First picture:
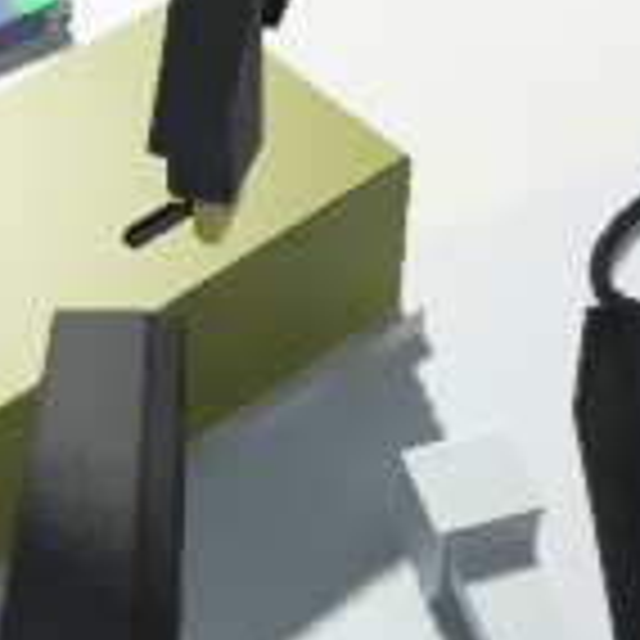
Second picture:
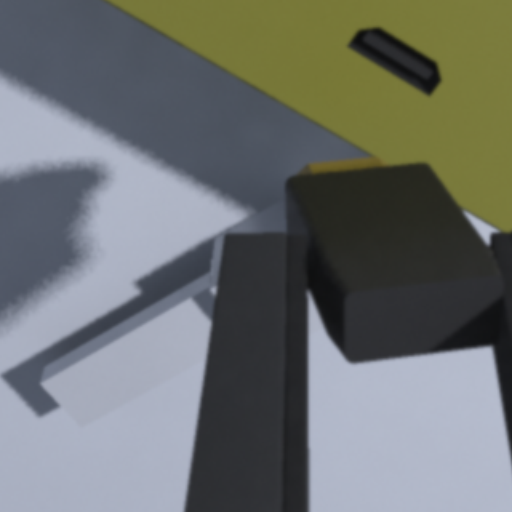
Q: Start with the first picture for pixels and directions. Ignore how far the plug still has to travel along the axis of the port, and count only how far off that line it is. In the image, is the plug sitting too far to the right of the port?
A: Yes

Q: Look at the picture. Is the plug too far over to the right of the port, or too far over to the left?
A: right

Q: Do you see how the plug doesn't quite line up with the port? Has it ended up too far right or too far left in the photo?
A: It's ended up too far right.

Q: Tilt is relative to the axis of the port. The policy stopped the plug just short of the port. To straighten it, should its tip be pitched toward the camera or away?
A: Its tip should be pitched away from the camera.

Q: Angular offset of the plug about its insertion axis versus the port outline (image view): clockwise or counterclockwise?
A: counterclockwise

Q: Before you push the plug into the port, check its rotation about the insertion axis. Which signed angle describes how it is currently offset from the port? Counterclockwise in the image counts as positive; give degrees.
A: +34°

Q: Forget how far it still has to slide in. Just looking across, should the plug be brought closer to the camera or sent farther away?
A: farther away
